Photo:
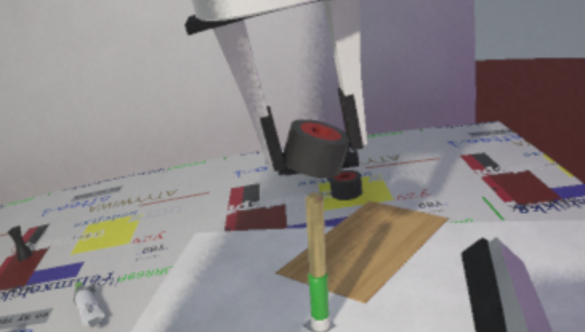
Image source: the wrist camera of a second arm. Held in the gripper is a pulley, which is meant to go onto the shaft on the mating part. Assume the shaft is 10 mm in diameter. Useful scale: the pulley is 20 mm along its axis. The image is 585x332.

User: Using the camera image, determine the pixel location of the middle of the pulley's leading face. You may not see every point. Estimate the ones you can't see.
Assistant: (311, 164)
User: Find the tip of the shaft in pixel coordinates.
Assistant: (314, 195)
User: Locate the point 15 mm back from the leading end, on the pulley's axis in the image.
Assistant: (318, 139)
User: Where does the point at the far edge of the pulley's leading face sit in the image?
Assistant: (310, 152)
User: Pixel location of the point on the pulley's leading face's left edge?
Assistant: (281, 157)
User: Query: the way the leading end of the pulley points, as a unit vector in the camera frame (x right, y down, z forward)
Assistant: [-0.31, 0.80, 0.51]
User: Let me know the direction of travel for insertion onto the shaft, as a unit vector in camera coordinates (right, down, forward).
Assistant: [-0.03, 0.79, 0.62]
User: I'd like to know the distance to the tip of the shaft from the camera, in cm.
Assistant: 27.2 cm
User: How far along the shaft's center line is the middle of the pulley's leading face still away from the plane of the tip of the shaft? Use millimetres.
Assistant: 15.9 mm
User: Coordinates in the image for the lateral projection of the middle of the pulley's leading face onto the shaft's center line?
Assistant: (313, 169)
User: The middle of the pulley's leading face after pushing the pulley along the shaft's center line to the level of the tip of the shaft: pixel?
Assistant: (312, 190)
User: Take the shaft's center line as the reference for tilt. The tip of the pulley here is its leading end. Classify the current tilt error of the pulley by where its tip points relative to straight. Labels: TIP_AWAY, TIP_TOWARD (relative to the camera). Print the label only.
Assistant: TIP_TOWARD
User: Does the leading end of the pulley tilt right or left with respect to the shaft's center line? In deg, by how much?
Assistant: Left, 17°
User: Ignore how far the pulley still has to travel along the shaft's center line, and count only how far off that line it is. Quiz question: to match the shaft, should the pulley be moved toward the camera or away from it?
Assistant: Toward it
